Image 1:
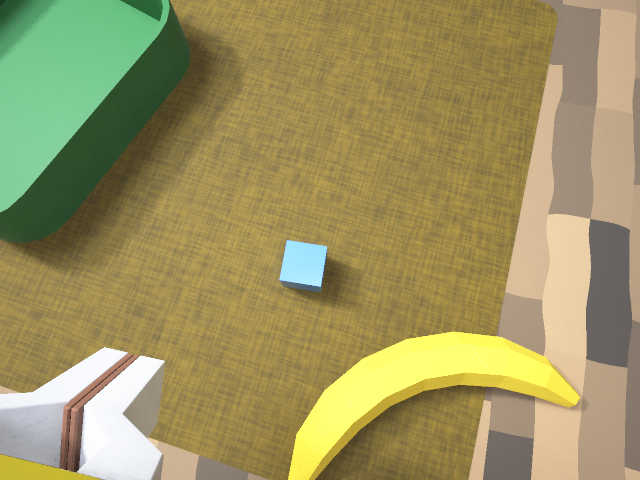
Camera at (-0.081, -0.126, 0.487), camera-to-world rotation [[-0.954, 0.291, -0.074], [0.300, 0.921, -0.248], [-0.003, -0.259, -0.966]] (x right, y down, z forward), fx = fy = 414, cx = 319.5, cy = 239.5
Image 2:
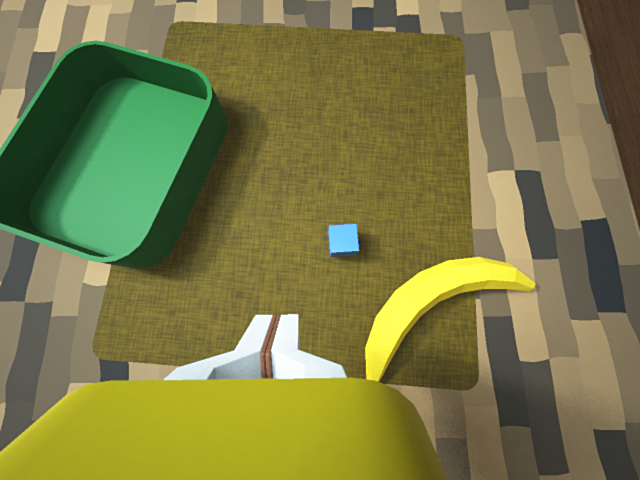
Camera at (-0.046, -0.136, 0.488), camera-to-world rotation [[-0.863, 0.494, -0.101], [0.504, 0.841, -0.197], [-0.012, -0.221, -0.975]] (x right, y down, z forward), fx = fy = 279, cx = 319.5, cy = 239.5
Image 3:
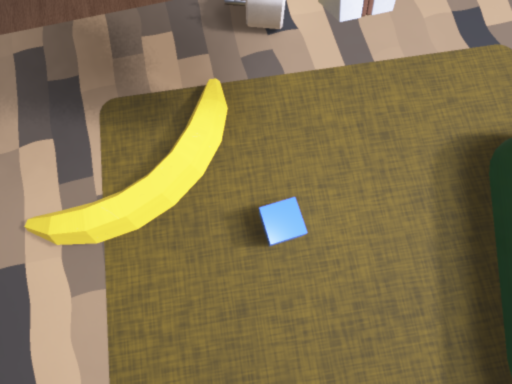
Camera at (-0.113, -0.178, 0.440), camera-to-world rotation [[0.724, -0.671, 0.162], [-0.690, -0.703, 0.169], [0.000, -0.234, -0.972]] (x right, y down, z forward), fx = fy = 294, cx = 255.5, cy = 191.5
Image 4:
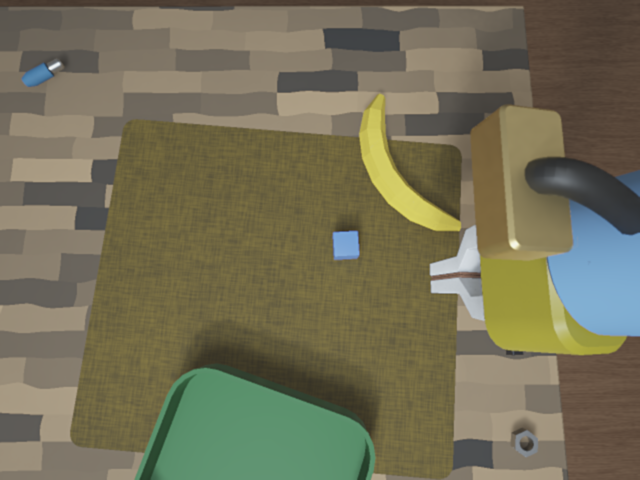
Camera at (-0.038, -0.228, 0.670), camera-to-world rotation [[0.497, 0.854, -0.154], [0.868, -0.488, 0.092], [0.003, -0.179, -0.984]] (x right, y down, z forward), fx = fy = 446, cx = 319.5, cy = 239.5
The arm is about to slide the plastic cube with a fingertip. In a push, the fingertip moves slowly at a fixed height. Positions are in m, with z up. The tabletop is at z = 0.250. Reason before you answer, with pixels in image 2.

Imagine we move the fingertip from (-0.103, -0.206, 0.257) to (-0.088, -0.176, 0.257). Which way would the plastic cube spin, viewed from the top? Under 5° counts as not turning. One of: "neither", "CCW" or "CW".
Center of mass: (342, 241)
Path: (338, 199) to (341, 236)
The line of the push goes through the center of mass.
That leaves almost no lever to turn it.
Answer: neither
